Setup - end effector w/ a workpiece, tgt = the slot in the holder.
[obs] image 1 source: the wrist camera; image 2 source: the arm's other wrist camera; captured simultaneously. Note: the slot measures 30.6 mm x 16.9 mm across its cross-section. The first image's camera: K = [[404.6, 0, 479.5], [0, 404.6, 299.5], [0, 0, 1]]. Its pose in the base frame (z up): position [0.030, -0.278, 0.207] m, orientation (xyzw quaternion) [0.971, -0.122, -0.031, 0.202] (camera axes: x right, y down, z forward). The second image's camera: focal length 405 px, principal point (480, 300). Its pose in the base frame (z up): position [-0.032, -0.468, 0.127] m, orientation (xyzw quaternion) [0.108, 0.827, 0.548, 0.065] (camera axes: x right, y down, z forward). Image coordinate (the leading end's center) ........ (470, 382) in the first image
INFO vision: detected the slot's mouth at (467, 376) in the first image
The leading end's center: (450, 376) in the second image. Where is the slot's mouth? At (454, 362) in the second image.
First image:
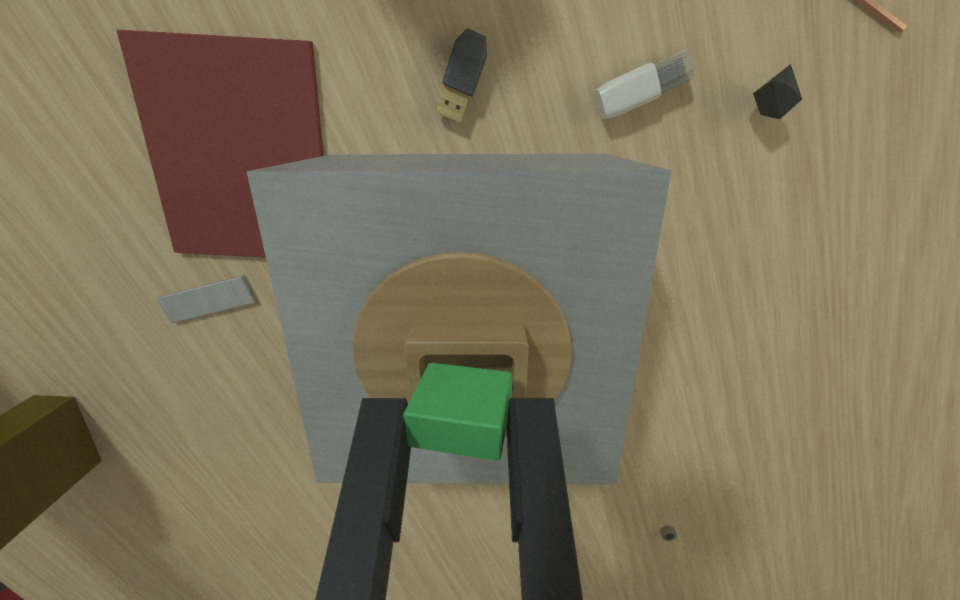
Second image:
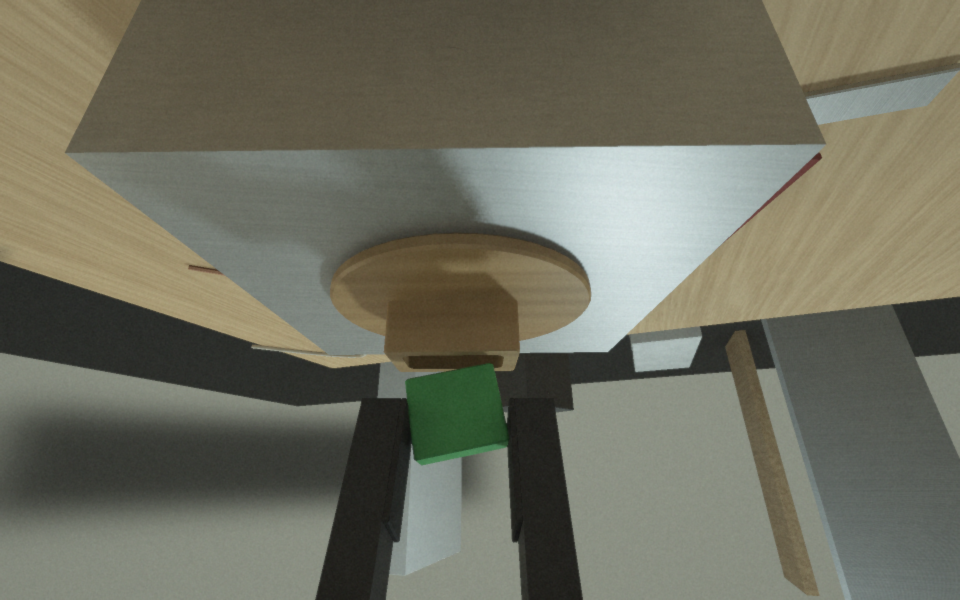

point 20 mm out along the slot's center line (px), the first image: (464, 417)
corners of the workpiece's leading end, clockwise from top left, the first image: (429, 362), (510, 372), (509, 402), (432, 392)
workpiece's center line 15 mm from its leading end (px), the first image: (458, 416)
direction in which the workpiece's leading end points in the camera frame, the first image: [0.19, -0.47, 0.86]
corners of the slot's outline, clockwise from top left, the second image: (400, 355), (504, 354), (501, 368), (409, 369)
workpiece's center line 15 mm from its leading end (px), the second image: (458, 425)
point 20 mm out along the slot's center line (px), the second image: (453, 429)
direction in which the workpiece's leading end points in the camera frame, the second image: [-0.19, -0.87, 0.46]
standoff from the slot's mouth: 4.3 mm
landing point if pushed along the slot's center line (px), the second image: (450, 363)
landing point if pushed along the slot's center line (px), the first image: (470, 374)
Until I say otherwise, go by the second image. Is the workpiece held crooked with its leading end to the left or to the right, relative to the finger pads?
left
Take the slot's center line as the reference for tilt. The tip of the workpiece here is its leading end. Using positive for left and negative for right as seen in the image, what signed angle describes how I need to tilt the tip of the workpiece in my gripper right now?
-10.3°
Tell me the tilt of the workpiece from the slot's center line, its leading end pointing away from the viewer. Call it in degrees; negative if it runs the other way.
5.7
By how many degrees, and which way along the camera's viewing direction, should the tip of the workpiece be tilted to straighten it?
5.7° toward the camera
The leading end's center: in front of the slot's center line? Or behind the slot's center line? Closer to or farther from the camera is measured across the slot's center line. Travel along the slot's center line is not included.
behind
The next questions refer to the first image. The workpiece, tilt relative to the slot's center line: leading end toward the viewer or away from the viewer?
toward
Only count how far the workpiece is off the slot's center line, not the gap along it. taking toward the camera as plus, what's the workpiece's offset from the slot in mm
+0.8 mm
